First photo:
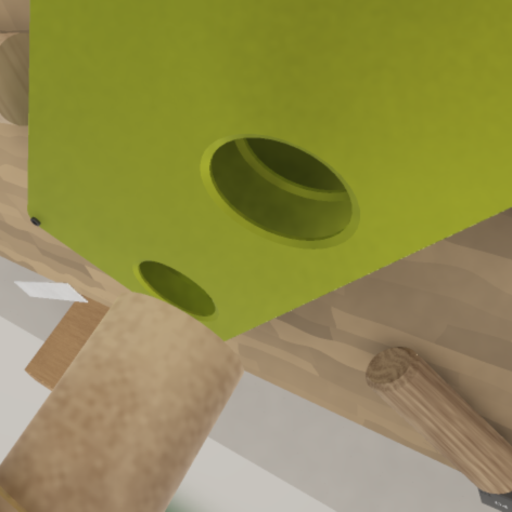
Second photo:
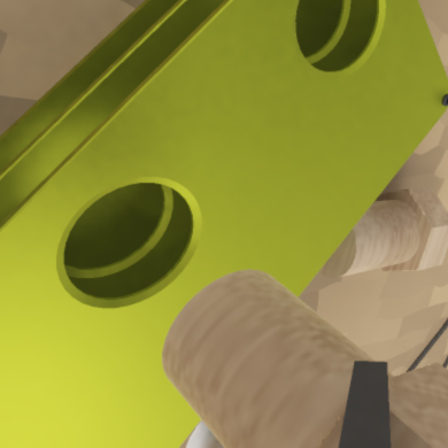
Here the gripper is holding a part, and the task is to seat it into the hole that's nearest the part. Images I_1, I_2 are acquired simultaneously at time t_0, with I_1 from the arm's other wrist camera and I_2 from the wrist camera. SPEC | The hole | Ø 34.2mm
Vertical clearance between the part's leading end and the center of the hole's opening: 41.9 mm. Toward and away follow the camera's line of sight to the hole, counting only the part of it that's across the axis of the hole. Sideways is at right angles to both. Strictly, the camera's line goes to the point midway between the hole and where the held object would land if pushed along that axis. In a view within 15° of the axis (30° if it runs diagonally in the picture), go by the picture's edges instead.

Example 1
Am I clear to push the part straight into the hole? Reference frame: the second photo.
Yes. It's lined up and straight, so push it straight in.
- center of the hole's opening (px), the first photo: [273, 195]
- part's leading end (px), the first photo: [177, 336]
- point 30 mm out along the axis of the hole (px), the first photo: [209, 295]
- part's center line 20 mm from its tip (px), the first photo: [125, 417]
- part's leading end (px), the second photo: [226, 329]
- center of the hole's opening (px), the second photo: [135, 243]
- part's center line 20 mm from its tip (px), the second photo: [281, 384]
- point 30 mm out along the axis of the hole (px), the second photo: [195, 301]
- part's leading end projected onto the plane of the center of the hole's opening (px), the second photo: [139, 244]
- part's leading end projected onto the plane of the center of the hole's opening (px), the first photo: [269, 194]
